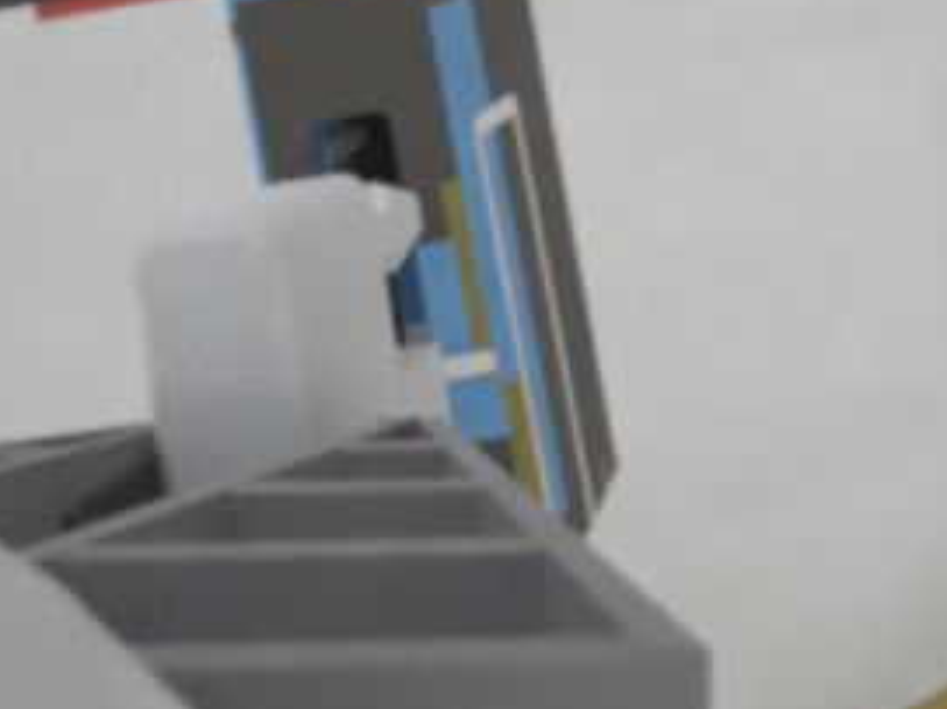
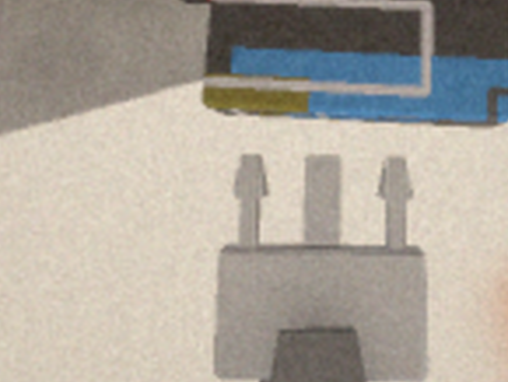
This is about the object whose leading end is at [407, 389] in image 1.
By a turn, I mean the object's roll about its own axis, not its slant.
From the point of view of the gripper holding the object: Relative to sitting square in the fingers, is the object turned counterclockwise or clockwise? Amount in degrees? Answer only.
8.5° counterclockwise
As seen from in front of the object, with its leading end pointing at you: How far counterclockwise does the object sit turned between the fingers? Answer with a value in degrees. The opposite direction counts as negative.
-8.5
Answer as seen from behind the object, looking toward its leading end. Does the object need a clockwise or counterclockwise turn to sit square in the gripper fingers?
clockwise
